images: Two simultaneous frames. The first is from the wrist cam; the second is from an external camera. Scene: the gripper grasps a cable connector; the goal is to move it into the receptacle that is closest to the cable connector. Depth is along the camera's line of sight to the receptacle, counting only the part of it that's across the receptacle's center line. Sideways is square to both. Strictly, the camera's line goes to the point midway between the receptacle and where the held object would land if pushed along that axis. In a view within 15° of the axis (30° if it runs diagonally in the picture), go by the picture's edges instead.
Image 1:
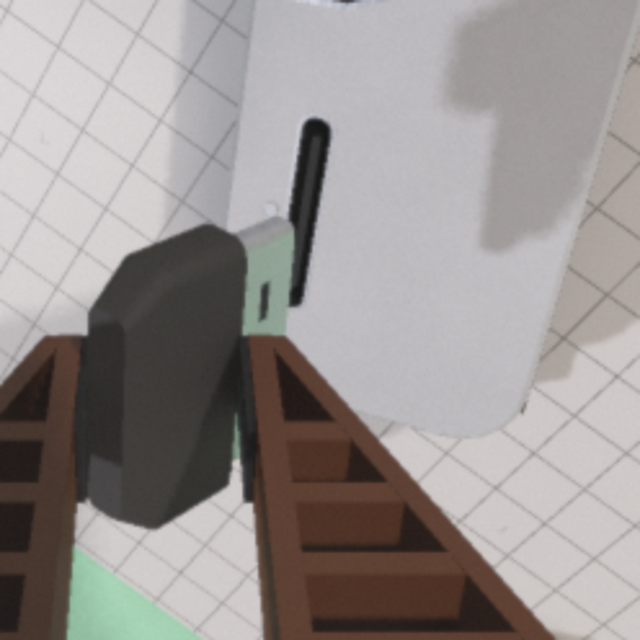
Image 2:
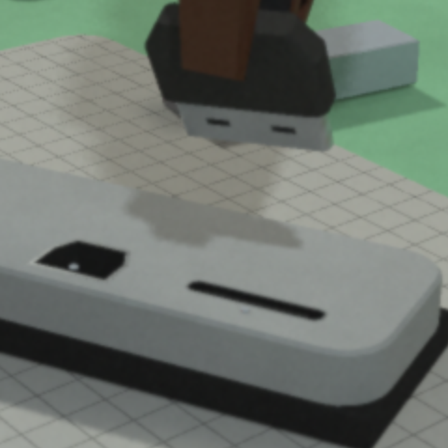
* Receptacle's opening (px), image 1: (302, 216)
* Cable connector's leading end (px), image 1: (273, 331)
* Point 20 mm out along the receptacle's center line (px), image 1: (264, 276)
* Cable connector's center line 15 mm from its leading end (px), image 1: (193, 372)
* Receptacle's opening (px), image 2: (255, 300)
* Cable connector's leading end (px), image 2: (259, 137)
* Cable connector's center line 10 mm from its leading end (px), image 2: (248, 99)
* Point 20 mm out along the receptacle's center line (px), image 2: (254, 215)
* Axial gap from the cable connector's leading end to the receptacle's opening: 34.8 mm
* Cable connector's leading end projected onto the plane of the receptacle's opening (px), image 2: (260, 288)
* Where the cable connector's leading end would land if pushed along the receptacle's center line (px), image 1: (339, 217)
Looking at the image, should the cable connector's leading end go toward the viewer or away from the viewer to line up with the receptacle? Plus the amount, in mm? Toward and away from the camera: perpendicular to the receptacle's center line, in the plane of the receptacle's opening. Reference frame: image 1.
3.2 mm away
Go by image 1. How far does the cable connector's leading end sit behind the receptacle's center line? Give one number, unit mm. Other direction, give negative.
-3.2
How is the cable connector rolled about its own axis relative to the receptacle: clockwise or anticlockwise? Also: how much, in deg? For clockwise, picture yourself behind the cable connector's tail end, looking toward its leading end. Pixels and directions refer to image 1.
5° anticlockwise
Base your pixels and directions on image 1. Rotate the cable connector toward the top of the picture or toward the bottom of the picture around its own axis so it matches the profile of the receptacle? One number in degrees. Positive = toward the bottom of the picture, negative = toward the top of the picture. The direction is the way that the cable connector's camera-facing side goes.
+5
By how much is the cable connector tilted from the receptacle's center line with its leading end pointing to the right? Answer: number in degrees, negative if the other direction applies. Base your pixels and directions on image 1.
+23
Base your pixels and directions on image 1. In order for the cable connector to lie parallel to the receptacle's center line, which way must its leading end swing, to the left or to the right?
Left
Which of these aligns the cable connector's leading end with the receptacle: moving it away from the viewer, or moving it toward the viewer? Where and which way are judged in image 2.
Toward
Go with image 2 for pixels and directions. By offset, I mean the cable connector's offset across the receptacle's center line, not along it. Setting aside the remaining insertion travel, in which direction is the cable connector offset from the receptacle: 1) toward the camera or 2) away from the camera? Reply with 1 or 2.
2
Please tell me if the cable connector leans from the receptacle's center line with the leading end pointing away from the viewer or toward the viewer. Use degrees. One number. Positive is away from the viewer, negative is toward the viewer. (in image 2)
+21
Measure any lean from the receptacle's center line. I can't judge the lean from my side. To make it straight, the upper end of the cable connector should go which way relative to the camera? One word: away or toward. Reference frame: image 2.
away
